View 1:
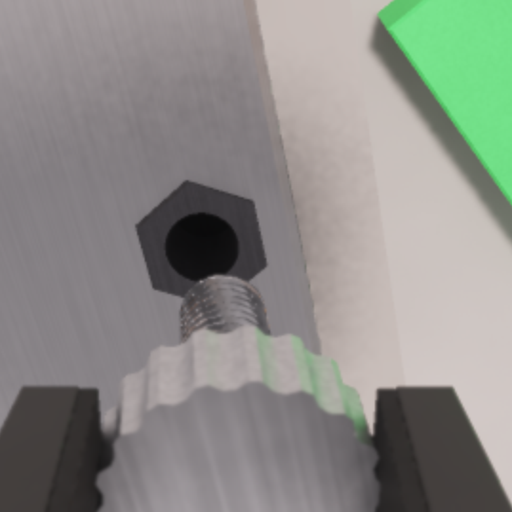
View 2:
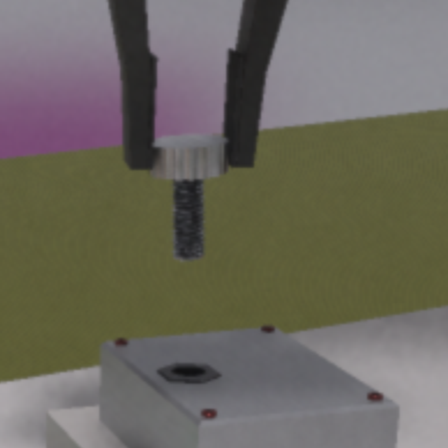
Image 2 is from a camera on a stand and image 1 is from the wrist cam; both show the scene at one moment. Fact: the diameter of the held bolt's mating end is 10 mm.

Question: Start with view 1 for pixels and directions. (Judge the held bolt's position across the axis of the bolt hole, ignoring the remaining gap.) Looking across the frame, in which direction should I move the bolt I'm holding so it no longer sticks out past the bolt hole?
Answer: To the left.
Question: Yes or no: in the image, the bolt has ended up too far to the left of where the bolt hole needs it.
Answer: No
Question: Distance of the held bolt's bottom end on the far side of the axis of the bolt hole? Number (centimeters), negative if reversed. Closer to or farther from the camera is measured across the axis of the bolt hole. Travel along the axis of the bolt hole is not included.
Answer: -0.89
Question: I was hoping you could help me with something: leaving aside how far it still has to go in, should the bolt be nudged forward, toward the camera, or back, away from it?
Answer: back
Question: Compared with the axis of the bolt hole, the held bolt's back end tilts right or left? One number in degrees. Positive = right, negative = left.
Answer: 2.5
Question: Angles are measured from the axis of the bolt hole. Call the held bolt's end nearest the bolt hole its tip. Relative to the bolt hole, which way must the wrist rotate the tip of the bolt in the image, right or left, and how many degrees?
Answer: Right, 2.5 degrees
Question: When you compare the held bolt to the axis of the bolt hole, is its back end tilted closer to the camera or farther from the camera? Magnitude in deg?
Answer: 0.1 deg farther
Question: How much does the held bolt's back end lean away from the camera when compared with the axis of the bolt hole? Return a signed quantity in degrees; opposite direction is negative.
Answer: 0.1
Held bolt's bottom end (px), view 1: (222, 313)
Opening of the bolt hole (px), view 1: (202, 248)
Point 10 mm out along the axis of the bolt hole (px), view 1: (200, 275)
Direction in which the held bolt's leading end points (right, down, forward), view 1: [-0.05, -0.53, 0.84]
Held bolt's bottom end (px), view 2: (188, 256)
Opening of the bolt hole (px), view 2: (188, 371)
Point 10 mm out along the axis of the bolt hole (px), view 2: (190, 341)
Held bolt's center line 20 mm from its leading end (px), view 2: (188, 193)
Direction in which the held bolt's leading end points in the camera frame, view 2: [0.07, 0.93, 0.36]
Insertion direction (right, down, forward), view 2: [0.03, 0.93, 0.36]
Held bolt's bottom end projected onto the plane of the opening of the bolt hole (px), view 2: (183, 379)
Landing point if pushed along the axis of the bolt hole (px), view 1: (223, 191)
